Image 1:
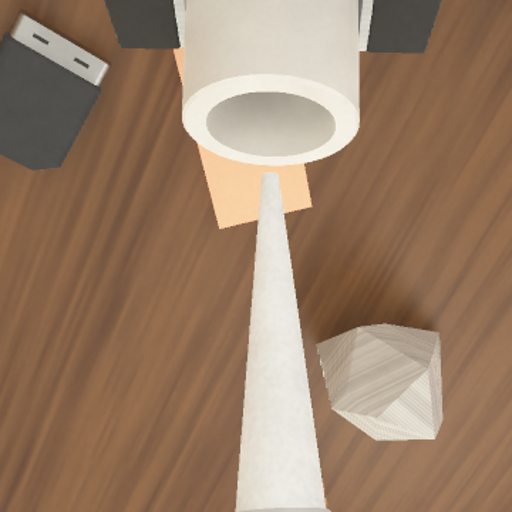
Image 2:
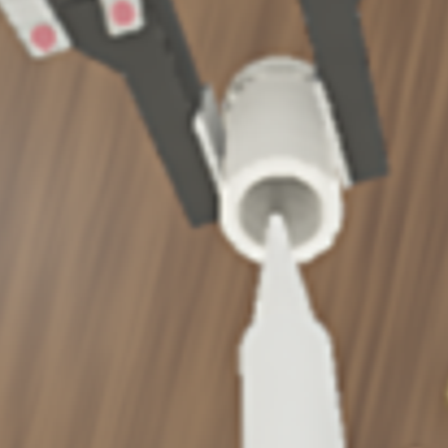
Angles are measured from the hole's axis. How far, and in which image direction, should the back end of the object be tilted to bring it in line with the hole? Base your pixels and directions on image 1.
2° to the left
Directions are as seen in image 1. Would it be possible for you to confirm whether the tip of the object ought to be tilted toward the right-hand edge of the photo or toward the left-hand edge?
It ought to be tilted toward the right-hand edge.
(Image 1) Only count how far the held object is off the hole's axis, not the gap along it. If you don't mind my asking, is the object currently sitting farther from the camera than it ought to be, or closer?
closer
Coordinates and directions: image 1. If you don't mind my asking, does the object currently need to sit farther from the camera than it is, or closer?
farther
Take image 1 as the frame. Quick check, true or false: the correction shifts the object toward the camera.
False
